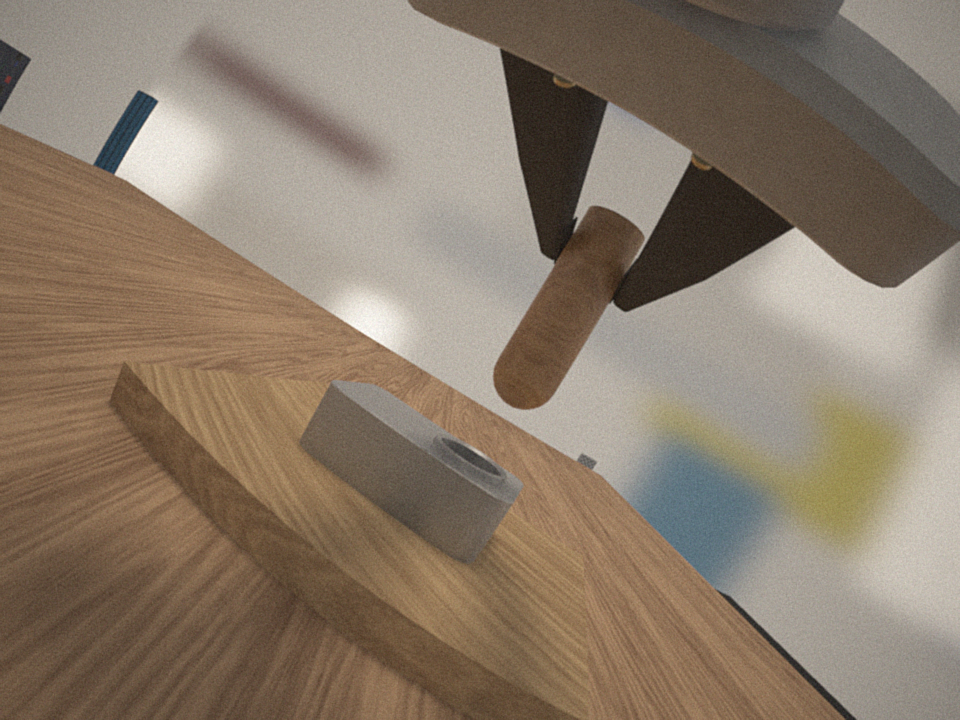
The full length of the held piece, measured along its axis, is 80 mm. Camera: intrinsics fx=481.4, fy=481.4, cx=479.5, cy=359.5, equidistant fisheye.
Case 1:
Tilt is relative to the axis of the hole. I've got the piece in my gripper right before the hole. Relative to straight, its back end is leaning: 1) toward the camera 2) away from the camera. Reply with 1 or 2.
1

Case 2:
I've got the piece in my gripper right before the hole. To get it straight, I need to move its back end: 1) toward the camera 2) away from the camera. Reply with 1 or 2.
2
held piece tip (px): (508, 404)
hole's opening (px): (472, 454)
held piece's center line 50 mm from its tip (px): (578, 289)
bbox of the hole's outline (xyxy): [442, 435, 502, 474]
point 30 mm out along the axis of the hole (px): (514, 387)
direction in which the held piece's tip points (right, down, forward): [-0.52, 0.85, 0.06]
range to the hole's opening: 18.2 cm
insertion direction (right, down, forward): [-0.52, 0.85, 0.02]
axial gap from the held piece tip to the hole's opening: 23.4 mm
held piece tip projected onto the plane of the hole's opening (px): (476, 456)
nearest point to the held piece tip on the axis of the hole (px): (505, 402)
